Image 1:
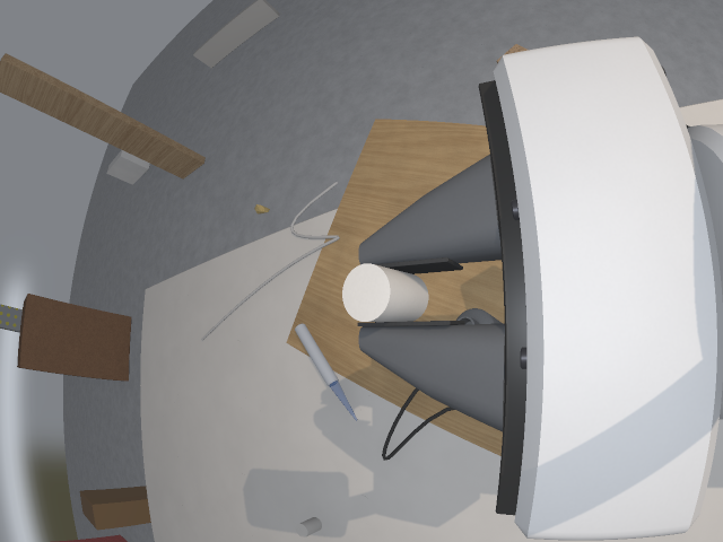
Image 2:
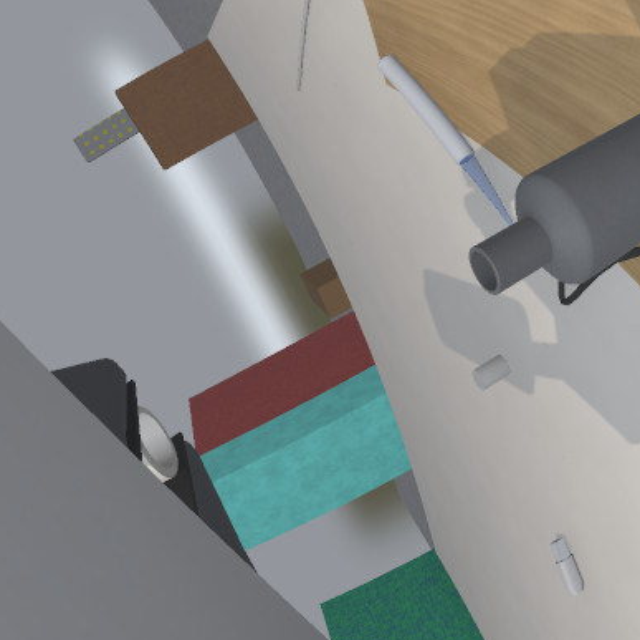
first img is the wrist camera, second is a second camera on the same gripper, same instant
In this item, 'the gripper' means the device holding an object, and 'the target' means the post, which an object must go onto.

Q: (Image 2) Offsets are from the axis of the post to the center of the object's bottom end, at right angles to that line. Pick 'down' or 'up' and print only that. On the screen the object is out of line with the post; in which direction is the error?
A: up
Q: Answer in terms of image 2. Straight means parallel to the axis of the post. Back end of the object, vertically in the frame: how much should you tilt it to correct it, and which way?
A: 2.4°, up
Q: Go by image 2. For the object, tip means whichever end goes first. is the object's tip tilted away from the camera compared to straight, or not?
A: no
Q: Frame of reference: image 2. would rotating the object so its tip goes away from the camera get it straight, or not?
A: yes
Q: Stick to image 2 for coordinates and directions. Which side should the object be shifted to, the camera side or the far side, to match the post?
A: The far side, 0.9 mm.
